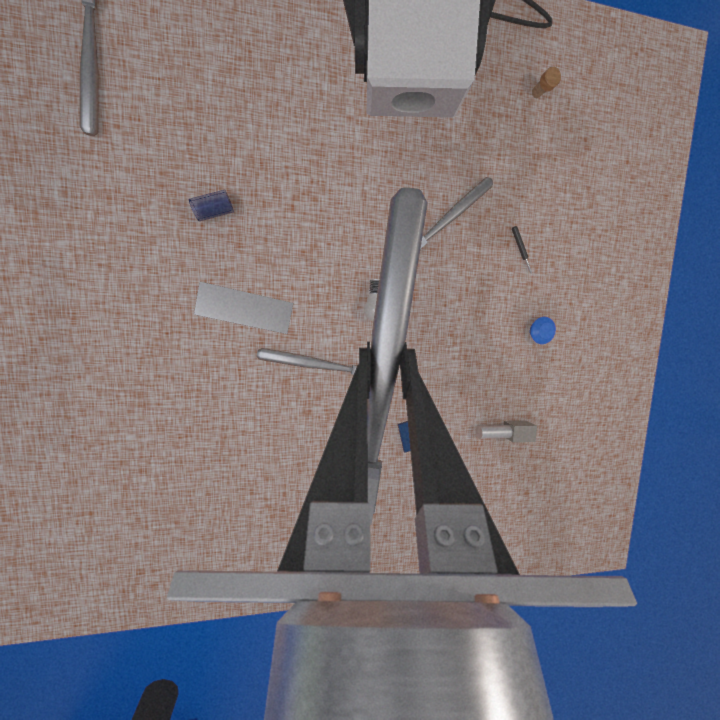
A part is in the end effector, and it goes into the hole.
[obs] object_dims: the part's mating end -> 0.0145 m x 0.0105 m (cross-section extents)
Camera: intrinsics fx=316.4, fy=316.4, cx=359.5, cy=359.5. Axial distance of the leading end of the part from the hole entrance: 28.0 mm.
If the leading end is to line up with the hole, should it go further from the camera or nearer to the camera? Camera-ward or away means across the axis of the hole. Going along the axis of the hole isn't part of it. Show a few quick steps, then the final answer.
Leading end at [410, 190], hole at [413, 102]
Gap along the axis ≈ 28.0 mm
Pushed straight in, it lands at [414, 109]
Its miss has a component of 7.3 px further from the camera
Scale that way ≈ 1.68 px/mm
Offset = 7.3 / 1.68 = 4.3 mm
=> nearer
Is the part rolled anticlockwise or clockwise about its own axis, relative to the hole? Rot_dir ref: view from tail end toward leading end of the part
anticlockwise
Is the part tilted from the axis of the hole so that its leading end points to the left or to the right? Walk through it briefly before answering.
Leading end at [410, 190]
50 mm back along its center line: [391, 319]
If it were straight, that would be at [405, 320]
The difference has a component of 13.8 px to the left
At about 2.43 px/mm, that's 13.8 / 2.43 = 5.7 mm
Its tail end leans asin(5.7 / 50) = 7° that way, so its leading end points to the right
=> right
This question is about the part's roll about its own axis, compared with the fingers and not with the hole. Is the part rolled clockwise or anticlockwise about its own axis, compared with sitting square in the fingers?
anticlockwise
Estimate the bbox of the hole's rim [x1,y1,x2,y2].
[391, 91, 435, 112]
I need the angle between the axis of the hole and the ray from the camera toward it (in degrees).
61°
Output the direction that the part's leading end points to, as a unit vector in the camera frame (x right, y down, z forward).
[0.13, -0.98, -0.17]
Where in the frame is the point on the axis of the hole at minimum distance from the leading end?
[409, 186]
